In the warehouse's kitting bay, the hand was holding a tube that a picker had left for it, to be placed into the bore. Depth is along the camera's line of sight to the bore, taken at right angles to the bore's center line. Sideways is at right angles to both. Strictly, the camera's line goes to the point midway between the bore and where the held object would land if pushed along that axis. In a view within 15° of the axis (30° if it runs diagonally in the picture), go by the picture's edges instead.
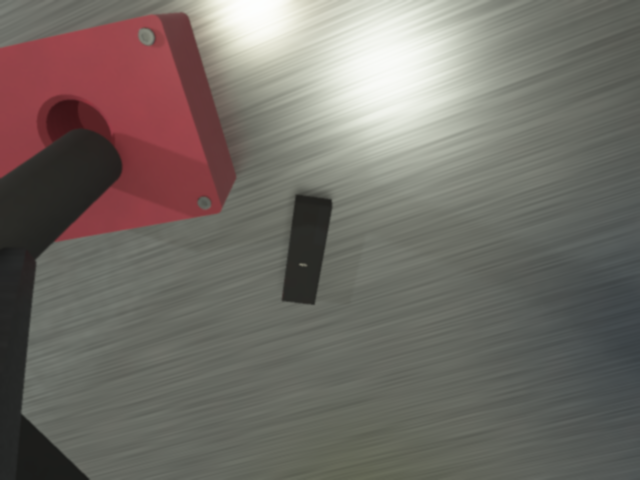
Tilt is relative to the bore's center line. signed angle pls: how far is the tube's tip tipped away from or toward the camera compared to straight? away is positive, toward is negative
-10°
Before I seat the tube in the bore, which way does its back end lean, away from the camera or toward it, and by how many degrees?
Away from the camera, by 10 degrees.
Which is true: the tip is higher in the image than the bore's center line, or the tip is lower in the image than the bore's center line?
Lower
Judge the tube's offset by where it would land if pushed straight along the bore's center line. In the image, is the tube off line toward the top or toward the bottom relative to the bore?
Toward the bottom
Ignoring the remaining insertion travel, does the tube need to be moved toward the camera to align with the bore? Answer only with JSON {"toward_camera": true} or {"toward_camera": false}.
{"toward_camera": false}
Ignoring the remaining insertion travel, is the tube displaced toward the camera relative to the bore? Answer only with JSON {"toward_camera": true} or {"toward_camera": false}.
{"toward_camera": true}
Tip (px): [92, 157]
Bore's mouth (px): [76, 133]
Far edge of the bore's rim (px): [52, 148]
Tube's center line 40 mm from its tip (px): [12, 223]
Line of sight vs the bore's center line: 32°
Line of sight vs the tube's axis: 43°
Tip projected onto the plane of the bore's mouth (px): [96, 155]
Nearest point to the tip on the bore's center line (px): [71, 136]
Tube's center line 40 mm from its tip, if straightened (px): [22, 206]
